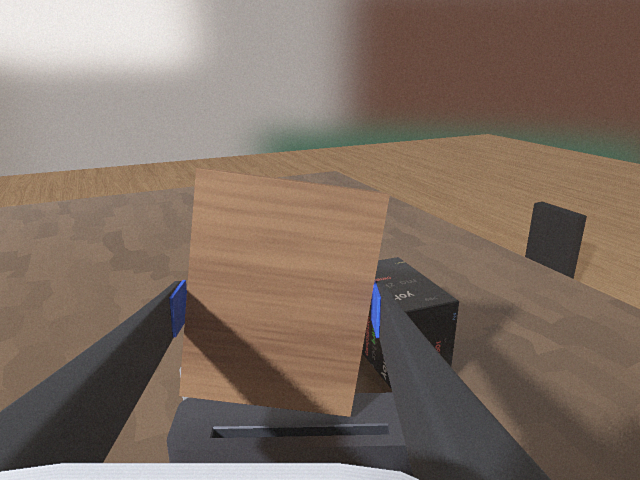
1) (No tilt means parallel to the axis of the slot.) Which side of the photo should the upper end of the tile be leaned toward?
The left.
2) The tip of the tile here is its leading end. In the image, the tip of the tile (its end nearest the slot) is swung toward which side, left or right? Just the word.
left
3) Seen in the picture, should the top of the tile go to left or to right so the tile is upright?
left
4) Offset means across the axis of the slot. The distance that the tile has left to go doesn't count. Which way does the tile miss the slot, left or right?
left
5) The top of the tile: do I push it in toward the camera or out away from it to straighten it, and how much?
In toward the camera, 6 degrees
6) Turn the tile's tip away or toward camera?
away
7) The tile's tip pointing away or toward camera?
toward
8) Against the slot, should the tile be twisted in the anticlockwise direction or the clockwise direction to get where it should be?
anticlockwise
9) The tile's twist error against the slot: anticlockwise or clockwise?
The twist error is clockwise.
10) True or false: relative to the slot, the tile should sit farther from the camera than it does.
False
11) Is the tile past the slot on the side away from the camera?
Yes
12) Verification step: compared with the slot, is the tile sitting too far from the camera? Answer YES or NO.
YES
